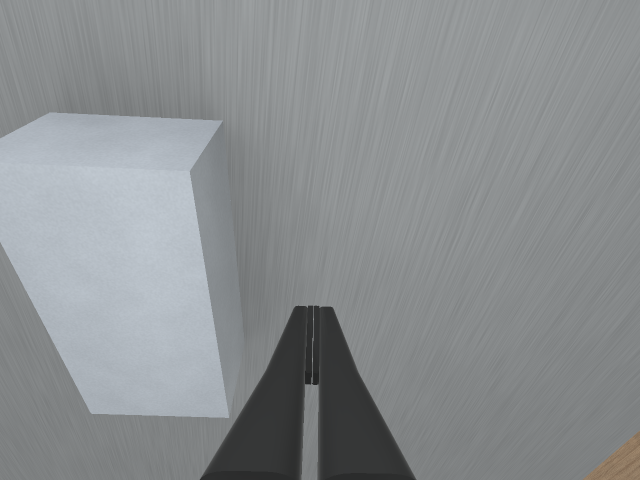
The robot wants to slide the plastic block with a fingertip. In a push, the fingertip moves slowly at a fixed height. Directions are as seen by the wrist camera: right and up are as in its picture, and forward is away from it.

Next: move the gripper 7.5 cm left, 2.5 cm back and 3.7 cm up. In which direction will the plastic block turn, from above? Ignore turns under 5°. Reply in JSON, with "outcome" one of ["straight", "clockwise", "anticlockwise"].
{"outcome": "anticlockwise"}

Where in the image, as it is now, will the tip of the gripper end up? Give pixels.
(67, 206)

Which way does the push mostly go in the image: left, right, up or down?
left

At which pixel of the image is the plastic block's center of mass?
(149, 282)
